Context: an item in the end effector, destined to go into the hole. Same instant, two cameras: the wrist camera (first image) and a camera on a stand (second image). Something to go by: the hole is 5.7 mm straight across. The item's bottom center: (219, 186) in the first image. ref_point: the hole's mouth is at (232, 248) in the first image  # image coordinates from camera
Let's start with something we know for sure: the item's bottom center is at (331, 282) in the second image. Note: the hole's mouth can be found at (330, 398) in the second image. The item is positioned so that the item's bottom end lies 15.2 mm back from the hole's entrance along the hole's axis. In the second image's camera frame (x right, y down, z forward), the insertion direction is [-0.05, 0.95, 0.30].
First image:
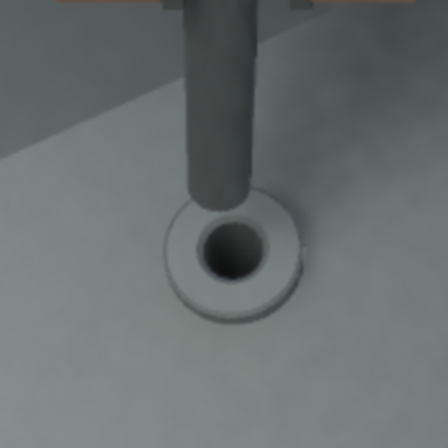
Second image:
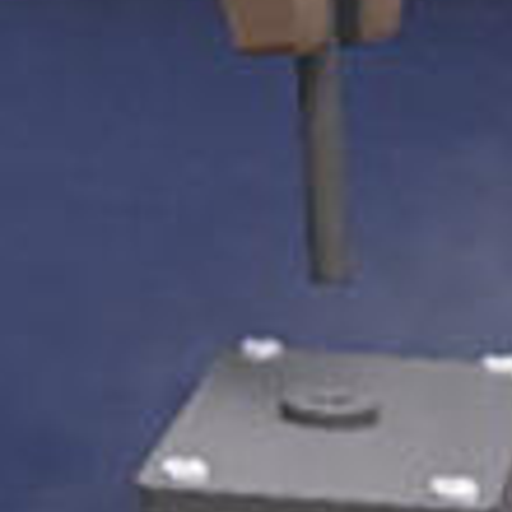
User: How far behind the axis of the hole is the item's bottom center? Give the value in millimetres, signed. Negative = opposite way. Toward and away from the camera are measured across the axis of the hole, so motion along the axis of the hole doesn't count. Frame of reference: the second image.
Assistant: 0.4
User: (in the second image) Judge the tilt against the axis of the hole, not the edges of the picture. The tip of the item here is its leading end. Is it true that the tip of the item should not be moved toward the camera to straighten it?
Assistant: Yes
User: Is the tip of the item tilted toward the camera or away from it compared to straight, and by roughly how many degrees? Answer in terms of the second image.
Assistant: Toward the camera, 10°
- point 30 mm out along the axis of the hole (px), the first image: (202, 128)
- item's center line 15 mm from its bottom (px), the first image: (220, 86)
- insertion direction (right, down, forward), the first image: [0.00, 0.32, 0.95]
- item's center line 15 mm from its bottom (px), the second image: (323, 165)
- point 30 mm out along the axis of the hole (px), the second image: (341, 169)
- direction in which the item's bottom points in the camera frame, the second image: [0.07, 0.99, 0.13]
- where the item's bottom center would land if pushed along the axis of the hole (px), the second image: (326, 397)
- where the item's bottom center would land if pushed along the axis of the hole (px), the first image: (232, 241)
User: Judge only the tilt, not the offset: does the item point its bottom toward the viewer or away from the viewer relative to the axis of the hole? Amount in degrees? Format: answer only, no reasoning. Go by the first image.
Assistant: 9° toward
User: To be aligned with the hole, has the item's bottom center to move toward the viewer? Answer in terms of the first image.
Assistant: yes
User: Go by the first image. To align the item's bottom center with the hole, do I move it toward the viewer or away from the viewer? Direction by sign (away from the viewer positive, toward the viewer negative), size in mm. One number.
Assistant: -0.7
